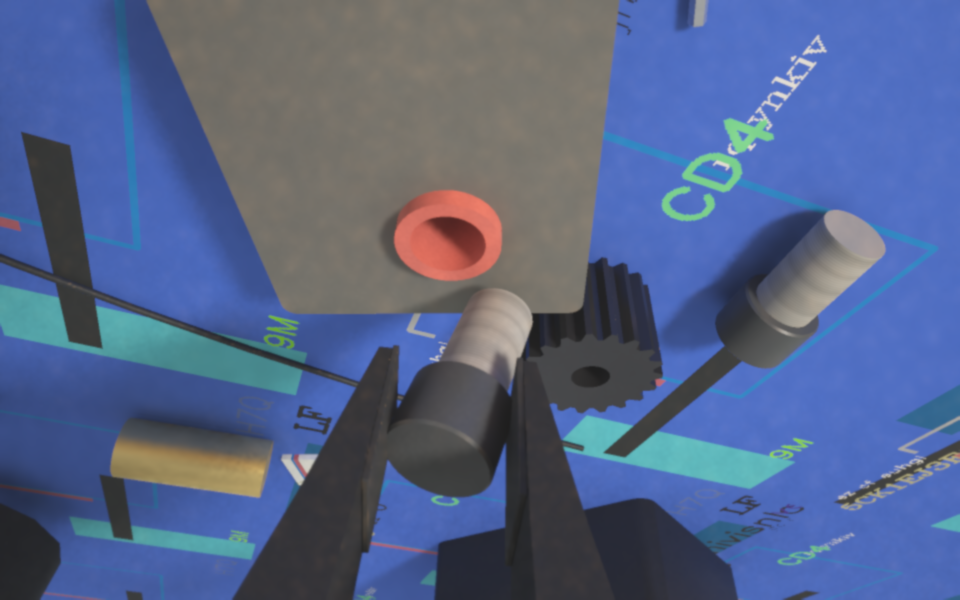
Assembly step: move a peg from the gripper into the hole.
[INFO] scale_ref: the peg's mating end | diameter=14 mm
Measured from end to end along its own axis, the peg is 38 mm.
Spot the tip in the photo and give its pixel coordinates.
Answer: (499, 315)

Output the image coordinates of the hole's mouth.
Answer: (447, 244)

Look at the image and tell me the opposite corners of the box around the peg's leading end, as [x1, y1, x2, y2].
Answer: [467, 288, 532, 340]

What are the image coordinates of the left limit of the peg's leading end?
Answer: (467, 307)

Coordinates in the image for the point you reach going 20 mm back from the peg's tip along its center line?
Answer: (470, 382)

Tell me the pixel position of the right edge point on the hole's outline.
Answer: (485, 246)

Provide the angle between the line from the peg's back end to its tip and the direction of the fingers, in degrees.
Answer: 15.8

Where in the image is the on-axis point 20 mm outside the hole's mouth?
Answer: (440, 328)

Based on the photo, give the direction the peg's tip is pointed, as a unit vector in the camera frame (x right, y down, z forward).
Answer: [0.29, -0.60, 0.74]

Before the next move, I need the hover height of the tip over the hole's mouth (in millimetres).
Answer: 2.4

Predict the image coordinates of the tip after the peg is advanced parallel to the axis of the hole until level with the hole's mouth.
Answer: (499, 306)

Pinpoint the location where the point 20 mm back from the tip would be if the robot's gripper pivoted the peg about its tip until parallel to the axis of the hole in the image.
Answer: (498, 398)

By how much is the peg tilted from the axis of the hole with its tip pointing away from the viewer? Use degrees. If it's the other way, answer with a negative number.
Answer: 10.0

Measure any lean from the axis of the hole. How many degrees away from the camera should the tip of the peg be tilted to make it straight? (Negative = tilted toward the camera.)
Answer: -10.0°

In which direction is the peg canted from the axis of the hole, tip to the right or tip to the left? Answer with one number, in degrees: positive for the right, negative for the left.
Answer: 15.5

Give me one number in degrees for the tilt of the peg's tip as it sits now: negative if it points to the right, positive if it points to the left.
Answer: -15.5°

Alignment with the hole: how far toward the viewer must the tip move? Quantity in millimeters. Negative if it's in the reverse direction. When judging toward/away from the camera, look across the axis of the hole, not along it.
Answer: 17.5
